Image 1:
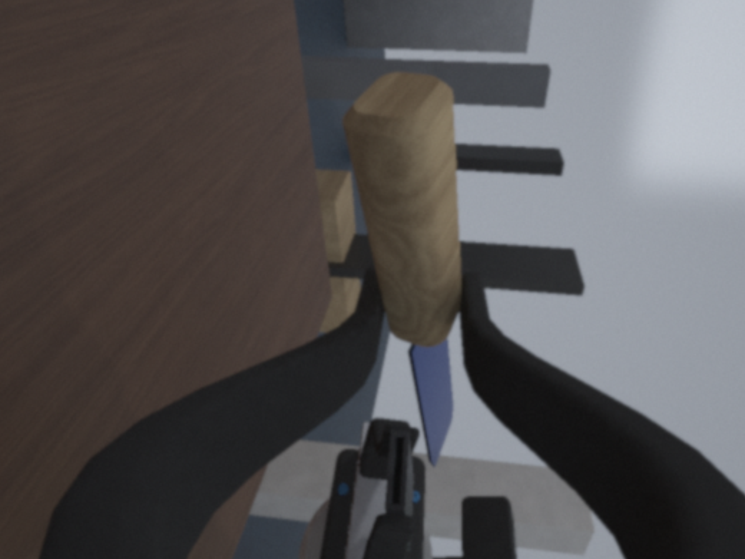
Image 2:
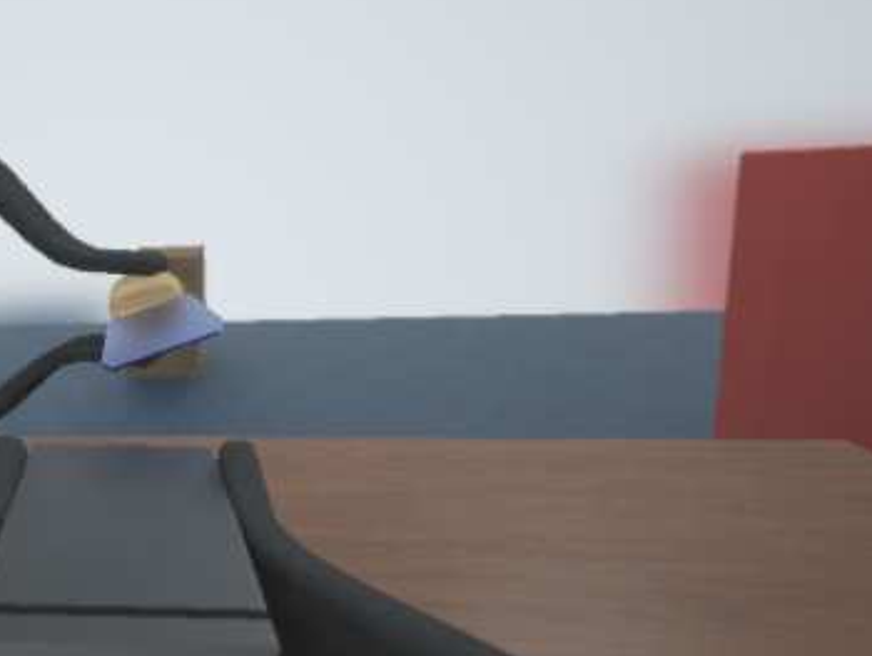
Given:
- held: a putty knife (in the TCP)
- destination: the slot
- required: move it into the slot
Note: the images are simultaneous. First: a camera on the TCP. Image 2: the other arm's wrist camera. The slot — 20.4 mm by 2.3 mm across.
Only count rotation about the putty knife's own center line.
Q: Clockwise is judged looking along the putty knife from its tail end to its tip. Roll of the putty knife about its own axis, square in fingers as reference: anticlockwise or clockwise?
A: clockwise
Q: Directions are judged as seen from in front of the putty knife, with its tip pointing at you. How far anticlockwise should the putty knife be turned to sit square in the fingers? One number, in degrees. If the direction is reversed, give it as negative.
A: -20
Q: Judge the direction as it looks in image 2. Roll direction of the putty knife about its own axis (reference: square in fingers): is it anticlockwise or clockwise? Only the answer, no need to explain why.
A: anticlockwise
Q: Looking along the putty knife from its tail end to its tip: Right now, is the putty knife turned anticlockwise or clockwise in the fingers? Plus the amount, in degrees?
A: 20° clockwise
